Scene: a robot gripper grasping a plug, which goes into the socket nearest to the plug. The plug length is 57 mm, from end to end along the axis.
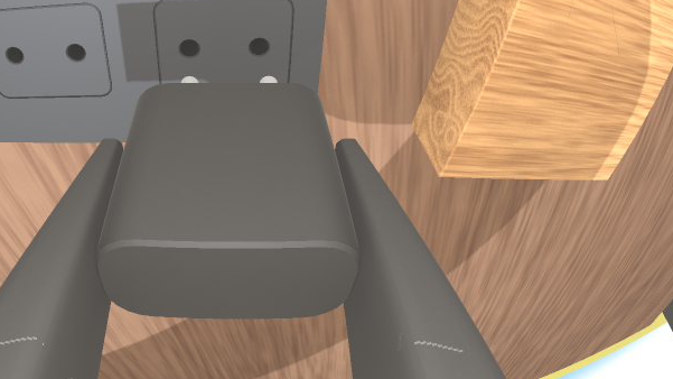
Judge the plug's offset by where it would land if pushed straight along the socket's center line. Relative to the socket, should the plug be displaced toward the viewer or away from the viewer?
Toward the viewer

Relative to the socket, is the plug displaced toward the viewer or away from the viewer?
Away from the viewer

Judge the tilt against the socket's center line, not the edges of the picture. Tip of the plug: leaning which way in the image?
Right

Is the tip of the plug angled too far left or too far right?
Too far right

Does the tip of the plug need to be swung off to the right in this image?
No.
